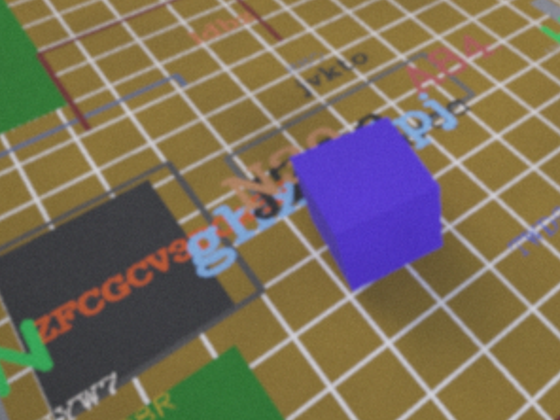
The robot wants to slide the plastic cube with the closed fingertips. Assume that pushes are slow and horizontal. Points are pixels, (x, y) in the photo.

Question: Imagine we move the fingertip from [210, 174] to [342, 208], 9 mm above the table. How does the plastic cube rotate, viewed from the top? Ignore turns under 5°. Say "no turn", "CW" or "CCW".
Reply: no turn
